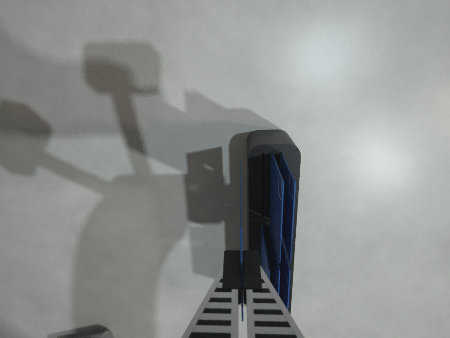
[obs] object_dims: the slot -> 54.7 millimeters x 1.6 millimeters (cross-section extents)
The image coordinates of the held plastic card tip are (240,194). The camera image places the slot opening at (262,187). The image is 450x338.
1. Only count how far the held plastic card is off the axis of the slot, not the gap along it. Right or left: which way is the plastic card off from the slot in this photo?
It's off to the left.
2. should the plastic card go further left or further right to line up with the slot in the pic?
further right
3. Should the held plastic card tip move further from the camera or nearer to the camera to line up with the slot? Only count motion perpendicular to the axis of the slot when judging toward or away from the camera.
nearer
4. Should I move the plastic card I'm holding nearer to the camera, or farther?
I should move it nearer.
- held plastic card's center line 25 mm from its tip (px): (241,211)
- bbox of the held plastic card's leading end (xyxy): [239, 162, 242, 224]
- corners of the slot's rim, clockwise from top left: (262,153), (264,153), (263,218), (261,218)
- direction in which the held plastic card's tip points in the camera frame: [0.07, -0.35, 0.93]
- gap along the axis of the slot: 2.9 mm
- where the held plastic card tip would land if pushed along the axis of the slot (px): (240,193)
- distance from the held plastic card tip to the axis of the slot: 17.1 mm
